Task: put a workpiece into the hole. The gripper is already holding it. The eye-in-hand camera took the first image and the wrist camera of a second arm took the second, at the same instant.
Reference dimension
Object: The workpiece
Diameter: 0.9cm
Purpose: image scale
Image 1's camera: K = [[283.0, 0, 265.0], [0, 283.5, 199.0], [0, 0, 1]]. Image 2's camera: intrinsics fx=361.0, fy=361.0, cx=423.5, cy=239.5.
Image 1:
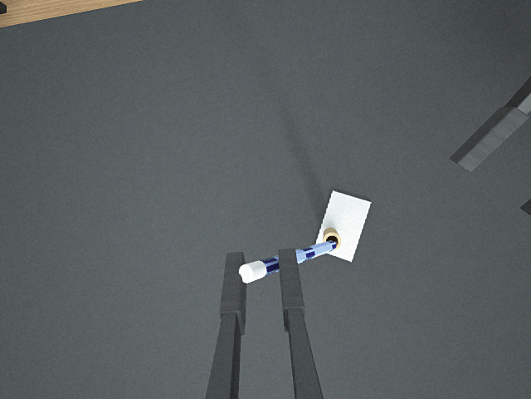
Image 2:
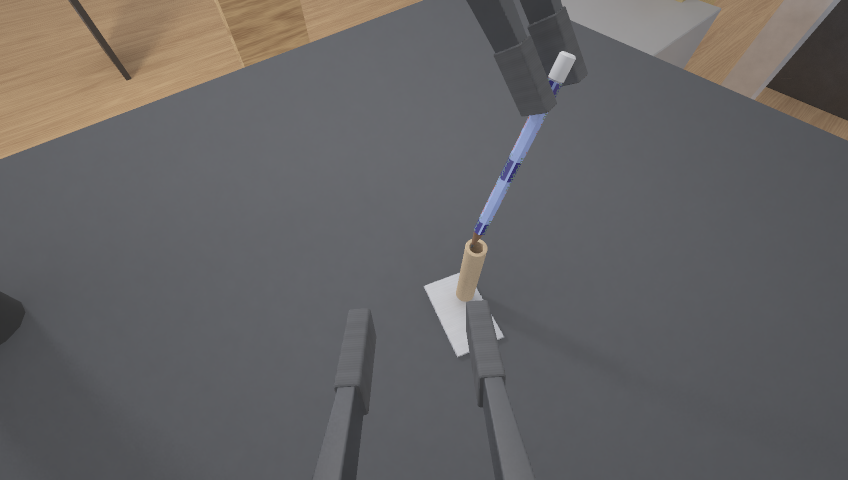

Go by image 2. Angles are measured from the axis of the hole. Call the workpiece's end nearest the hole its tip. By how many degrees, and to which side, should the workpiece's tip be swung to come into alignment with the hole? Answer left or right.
10.8 degrees, right

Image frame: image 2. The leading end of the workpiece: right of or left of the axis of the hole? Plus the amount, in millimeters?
3.9 mm left

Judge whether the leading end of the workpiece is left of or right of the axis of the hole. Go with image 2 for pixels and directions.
Left

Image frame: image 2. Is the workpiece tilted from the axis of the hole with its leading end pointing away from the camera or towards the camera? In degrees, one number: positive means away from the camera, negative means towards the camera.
-18.6

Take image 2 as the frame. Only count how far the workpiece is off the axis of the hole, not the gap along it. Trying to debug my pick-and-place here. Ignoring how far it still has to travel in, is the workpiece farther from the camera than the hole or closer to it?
Closer

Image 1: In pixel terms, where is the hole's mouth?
(332, 241)

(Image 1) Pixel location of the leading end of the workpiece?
(338, 243)

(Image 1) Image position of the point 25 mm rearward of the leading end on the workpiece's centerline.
(328, 246)

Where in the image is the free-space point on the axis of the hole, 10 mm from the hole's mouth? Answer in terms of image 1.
(332, 242)

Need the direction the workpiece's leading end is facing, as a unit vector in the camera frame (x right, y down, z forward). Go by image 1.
[0.55, 0.02, 0.84]

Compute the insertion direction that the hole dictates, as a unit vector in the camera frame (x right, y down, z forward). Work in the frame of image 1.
[0.20, 0.04, 0.98]

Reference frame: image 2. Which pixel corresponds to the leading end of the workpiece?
(471, 247)

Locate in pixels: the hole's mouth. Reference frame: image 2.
(476, 247)

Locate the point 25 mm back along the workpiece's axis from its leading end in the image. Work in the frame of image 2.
(483, 222)

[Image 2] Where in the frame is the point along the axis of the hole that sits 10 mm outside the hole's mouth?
(478, 239)

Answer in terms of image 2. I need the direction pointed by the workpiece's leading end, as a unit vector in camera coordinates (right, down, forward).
[-0.28, 0.74, 0.62]

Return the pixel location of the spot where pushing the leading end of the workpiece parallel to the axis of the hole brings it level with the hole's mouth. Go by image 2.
(470, 249)

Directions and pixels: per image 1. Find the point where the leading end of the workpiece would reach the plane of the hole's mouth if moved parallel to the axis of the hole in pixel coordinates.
(338, 242)

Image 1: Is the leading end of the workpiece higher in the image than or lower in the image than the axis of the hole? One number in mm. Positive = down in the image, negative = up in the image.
1.2
